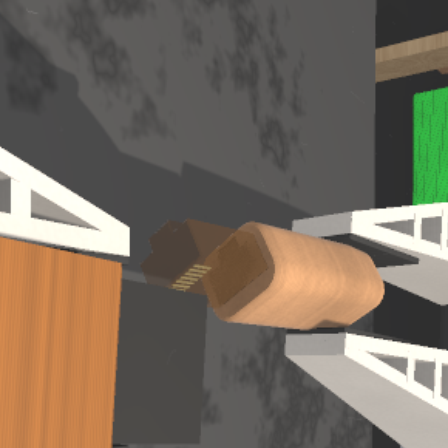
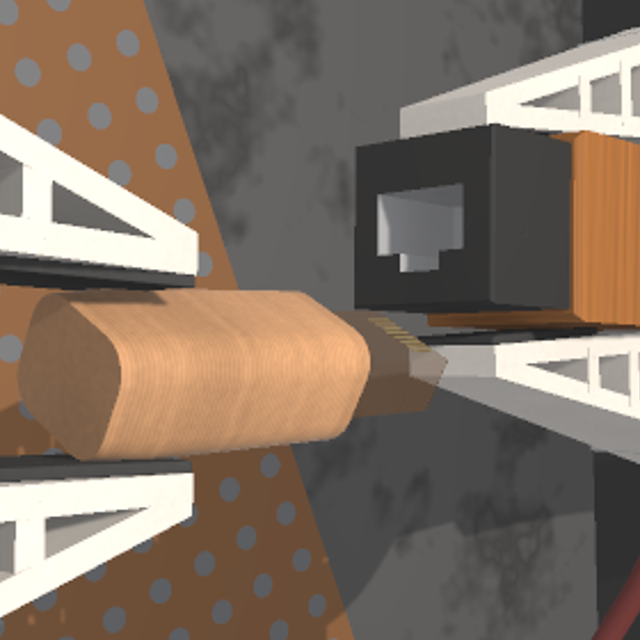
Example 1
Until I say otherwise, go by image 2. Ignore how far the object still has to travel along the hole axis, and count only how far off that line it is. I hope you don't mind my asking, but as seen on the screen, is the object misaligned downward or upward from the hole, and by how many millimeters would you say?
Downward, 16.2 mm
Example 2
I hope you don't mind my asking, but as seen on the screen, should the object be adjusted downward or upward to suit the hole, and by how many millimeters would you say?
Upward, 16.2 mm
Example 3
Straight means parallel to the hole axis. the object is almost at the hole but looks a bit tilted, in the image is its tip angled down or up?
its tip is angled up.
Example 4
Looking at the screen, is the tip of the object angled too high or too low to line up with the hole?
Too high
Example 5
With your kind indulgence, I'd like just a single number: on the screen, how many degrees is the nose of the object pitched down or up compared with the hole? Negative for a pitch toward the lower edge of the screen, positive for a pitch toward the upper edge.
+2.4°
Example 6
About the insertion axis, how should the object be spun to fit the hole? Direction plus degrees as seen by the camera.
CCW 29.6°
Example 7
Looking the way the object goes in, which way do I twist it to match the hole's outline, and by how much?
Counterclockwise, 29.6°
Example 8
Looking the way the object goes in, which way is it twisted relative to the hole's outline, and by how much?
Clockwise, 29.6°
